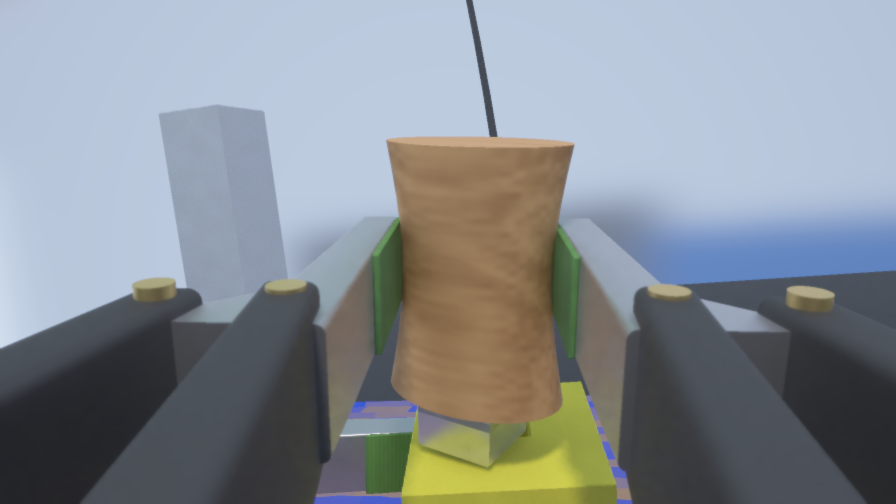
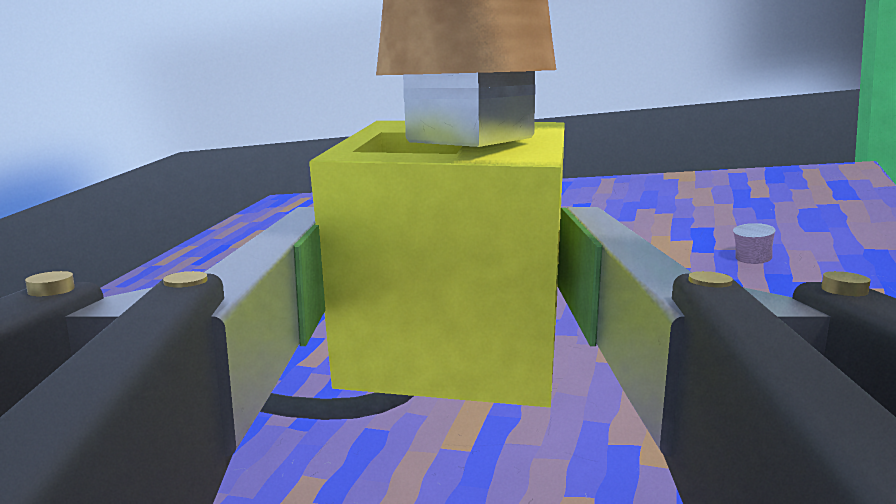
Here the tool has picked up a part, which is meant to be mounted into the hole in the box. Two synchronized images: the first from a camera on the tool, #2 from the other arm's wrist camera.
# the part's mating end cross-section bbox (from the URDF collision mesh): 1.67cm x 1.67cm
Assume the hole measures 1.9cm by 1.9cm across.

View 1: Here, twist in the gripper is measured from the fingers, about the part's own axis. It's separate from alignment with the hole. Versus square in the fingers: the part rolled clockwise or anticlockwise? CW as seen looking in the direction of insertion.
Clockwise
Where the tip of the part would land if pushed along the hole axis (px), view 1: (473, 443)
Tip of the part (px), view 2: (470, 140)
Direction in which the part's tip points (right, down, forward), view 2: [0.03, 0.96, 0.27]
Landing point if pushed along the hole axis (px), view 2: (470, 146)
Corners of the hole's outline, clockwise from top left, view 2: (351, 152), (381, 132), (472, 133), (456, 154)
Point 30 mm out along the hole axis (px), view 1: (476, 292)
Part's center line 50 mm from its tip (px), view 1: (476, 206)
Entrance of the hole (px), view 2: (415, 142)
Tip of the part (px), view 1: (473, 438)
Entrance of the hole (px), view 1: (486, 416)

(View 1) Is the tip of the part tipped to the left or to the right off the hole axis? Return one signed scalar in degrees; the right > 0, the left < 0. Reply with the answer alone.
-5

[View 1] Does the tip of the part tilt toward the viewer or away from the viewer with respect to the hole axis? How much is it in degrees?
Toward, 1°

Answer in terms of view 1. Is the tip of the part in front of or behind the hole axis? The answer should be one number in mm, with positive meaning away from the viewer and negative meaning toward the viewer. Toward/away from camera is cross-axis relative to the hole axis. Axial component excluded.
-10.9

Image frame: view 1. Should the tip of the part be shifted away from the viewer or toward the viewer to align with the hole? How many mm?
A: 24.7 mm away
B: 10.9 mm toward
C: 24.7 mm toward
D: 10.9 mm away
D
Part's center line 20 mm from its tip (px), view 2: (468, 24)

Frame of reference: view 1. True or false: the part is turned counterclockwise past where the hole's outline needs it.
False

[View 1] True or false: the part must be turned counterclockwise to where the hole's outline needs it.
True
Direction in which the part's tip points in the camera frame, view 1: [0.00, 0.97, 0.23]
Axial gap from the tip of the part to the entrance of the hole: 1.2 mm

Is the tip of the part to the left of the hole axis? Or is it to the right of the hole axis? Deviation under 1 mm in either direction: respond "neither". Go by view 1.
Left

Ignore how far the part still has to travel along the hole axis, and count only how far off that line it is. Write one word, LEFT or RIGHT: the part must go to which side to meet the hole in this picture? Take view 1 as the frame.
RIGHT
